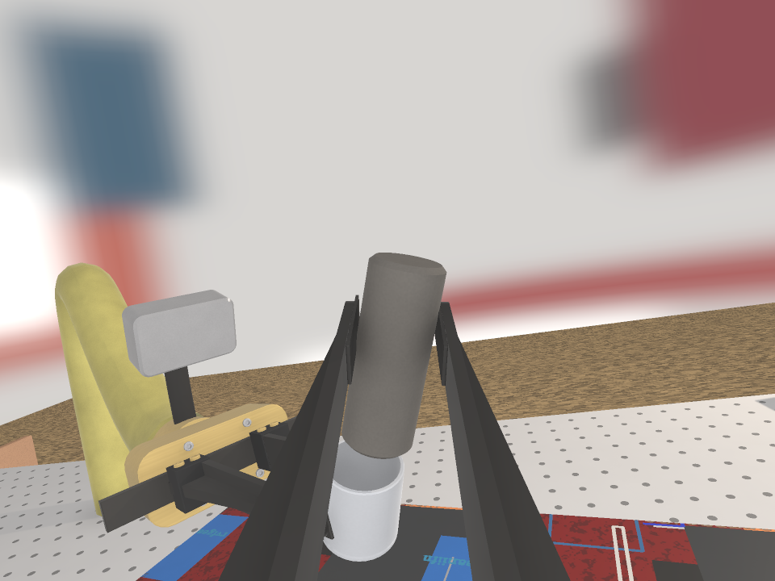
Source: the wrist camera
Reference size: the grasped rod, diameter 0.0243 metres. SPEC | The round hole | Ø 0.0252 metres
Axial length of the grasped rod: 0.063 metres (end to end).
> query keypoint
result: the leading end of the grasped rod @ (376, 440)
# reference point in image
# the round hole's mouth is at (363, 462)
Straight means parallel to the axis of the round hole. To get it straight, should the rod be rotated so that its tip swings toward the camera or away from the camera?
Away from the camera

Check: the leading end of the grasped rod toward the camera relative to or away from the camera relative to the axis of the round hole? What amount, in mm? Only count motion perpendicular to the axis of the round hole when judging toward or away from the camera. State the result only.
2.1 mm away

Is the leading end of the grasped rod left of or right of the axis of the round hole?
Right

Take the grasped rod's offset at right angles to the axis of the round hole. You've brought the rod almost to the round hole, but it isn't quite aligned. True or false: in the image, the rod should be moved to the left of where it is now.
True

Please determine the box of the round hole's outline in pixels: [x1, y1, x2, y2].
[326, 438, 400, 490]

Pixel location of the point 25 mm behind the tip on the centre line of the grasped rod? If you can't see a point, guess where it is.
(388, 372)

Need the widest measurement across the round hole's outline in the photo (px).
74

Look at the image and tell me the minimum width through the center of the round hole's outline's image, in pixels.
52

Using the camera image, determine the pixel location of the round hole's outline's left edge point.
(326, 460)

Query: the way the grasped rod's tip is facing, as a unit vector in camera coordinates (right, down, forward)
[-0.16, 0.96, 0.23]

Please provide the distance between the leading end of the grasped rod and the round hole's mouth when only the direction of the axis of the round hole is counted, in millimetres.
7.9

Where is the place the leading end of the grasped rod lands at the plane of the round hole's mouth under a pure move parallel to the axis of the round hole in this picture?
(375, 459)

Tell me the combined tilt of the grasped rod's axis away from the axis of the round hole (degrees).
8
